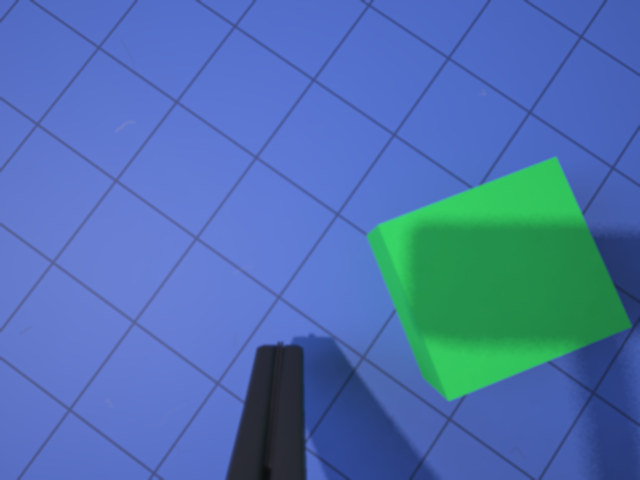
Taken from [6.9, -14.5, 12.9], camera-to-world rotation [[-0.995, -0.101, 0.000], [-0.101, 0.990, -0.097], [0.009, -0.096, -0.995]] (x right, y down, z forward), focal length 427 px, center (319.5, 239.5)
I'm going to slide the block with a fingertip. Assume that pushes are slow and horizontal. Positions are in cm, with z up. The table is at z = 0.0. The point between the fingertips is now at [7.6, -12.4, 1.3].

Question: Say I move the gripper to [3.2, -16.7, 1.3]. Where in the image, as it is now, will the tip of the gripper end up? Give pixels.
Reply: [458, 213]

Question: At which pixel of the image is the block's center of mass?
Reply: [484, 276]

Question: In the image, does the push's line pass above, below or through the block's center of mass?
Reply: Above it

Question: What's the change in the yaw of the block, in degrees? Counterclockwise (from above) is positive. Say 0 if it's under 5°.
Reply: -28
